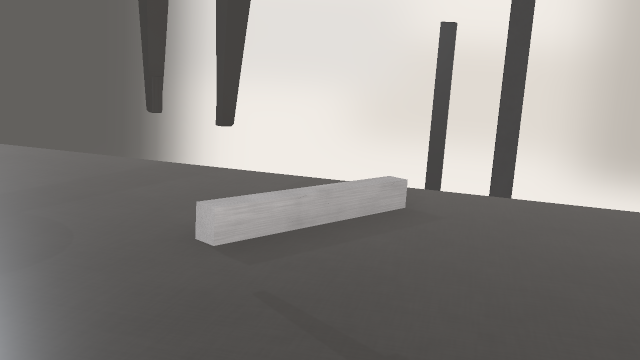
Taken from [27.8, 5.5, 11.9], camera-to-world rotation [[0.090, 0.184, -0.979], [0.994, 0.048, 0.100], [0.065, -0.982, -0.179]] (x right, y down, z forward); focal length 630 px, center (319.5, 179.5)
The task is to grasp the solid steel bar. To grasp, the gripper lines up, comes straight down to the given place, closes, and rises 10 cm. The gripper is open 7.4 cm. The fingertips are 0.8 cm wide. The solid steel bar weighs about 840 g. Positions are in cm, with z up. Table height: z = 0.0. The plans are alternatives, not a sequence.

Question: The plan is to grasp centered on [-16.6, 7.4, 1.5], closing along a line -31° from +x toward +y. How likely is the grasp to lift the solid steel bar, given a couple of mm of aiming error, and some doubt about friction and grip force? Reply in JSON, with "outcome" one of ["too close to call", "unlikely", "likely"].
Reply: {"outcome": "unlikely"}

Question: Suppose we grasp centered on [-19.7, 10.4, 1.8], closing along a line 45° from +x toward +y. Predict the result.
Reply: It's held firmly, and lifts cleanly.

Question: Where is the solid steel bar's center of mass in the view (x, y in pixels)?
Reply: [316, 205]
